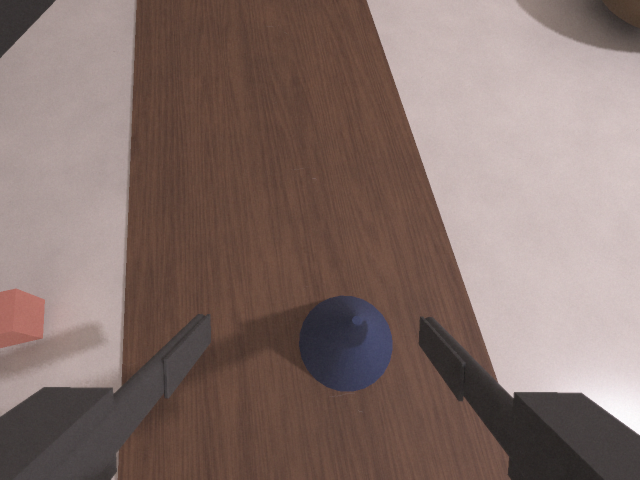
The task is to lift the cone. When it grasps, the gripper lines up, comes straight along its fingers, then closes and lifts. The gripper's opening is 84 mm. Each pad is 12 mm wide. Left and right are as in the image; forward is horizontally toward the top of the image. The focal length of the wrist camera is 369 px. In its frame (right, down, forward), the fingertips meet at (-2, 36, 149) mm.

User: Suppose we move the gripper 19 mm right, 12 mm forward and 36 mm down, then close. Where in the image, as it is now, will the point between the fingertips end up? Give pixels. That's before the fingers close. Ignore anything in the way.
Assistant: (352, 318)

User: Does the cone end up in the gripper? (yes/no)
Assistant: yes

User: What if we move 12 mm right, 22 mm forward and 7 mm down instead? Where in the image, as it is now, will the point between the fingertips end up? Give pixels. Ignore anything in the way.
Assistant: (342, 281)

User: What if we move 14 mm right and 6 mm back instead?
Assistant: (351, 344)
